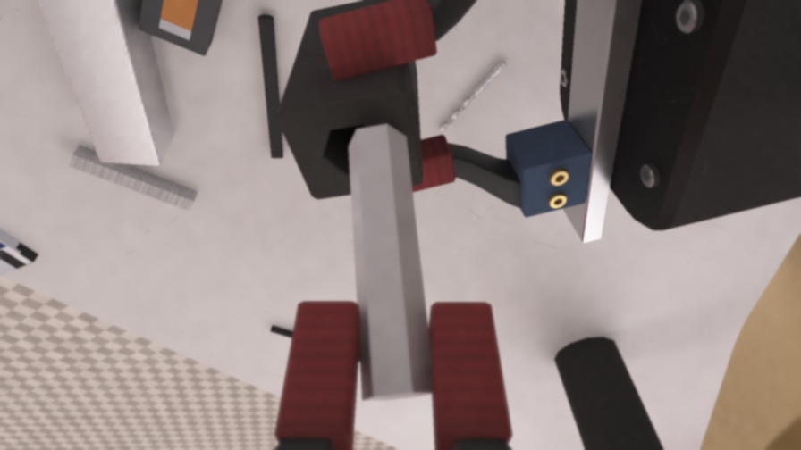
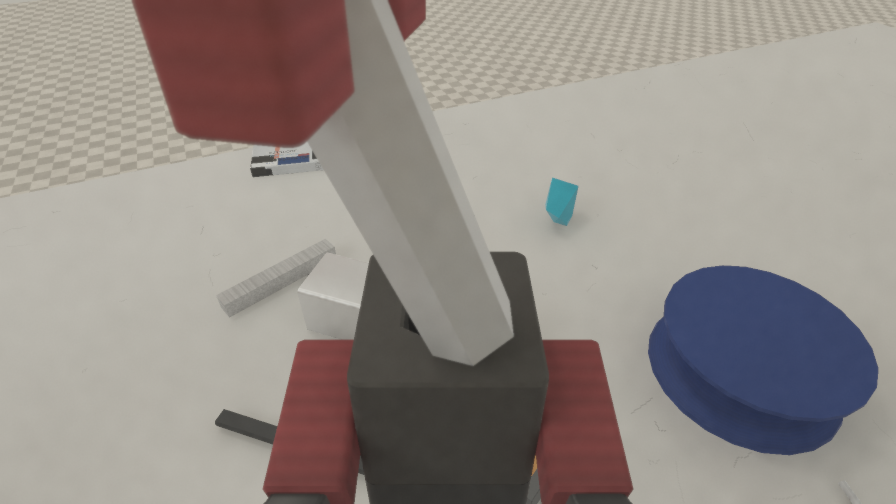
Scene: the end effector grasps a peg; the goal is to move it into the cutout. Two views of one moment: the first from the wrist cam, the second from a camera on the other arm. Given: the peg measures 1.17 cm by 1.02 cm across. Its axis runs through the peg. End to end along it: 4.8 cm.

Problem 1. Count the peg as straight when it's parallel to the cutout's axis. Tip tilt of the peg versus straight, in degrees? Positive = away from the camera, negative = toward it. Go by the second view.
+2°

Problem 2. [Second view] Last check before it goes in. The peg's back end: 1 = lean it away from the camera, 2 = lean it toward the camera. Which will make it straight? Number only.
1

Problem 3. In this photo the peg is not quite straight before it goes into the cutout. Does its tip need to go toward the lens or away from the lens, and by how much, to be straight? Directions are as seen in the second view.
Toward the lens, 2°

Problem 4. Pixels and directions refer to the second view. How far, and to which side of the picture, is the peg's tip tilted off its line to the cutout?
20° to the right

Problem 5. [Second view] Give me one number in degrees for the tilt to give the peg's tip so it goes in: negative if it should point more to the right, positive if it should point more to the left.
+20°

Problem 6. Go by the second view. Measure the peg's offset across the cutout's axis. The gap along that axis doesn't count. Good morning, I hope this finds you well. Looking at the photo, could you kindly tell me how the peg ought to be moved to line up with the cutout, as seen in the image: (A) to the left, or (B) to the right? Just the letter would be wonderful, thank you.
A

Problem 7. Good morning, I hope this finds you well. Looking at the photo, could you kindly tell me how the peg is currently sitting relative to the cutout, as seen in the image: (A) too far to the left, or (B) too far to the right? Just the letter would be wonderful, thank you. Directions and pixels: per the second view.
B

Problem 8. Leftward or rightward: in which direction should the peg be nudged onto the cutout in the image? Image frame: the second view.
Leftward

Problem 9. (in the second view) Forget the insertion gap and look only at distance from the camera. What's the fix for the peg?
Move it away from the camera.
